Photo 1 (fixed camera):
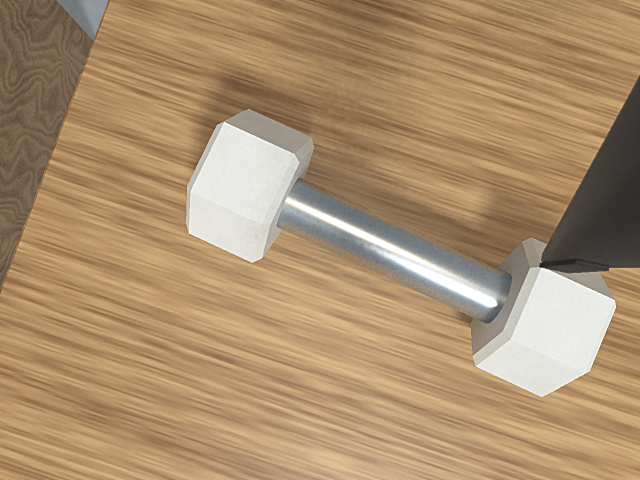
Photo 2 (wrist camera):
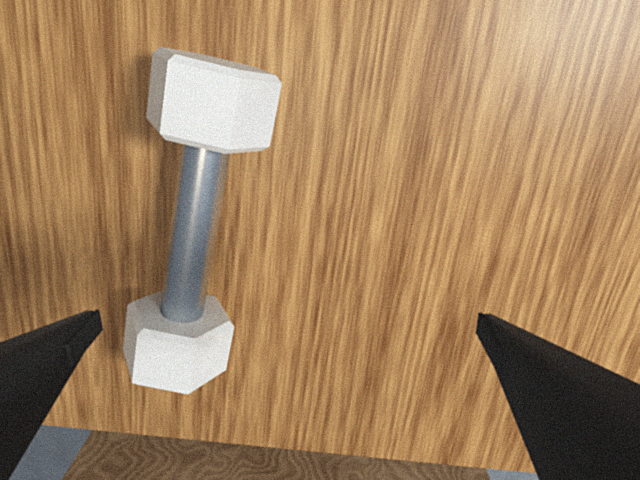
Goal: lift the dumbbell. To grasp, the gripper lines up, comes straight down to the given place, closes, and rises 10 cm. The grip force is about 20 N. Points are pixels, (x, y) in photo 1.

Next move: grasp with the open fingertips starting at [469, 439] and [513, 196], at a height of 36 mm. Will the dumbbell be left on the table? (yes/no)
yes
